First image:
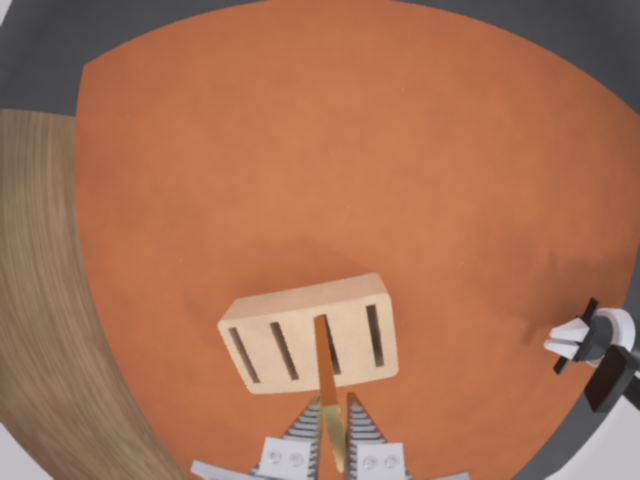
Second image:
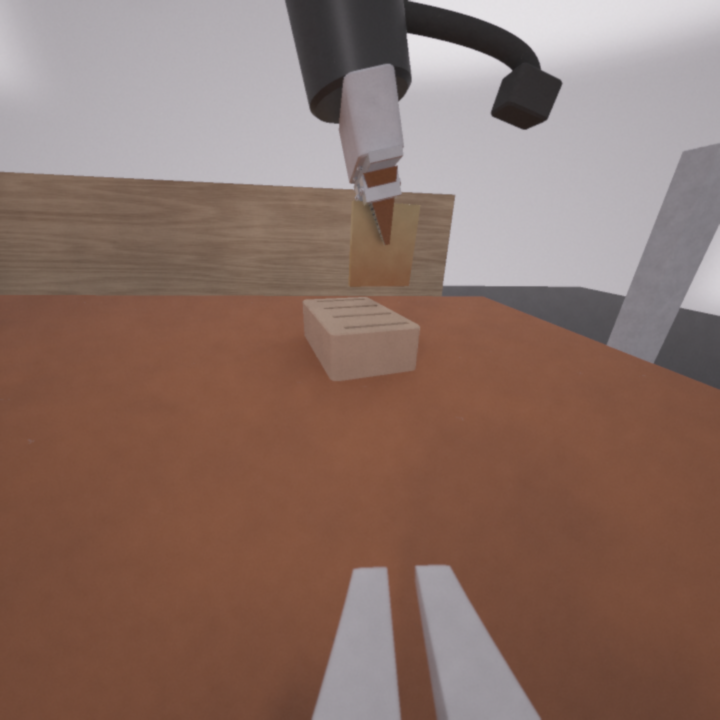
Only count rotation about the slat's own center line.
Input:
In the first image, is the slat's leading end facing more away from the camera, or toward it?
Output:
Away
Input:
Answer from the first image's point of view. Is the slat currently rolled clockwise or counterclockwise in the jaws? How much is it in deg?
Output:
10° counterclockwise
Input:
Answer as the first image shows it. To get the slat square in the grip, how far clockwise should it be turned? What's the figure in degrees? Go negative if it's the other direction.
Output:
+10
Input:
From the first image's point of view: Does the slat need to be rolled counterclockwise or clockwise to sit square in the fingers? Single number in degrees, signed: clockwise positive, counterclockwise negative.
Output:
+10
